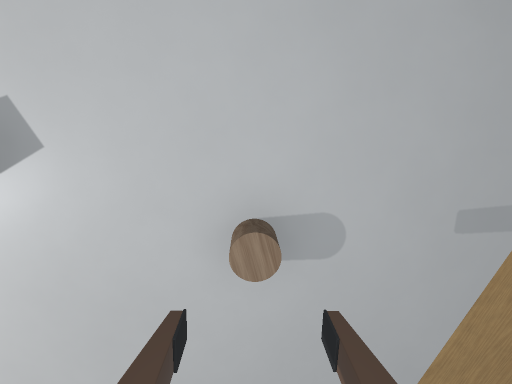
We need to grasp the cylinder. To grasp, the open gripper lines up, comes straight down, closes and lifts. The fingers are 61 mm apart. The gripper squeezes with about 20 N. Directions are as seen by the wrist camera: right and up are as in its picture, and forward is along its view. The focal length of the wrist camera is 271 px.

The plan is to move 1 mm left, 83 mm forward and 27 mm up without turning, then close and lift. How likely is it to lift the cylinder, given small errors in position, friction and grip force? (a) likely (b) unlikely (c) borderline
a
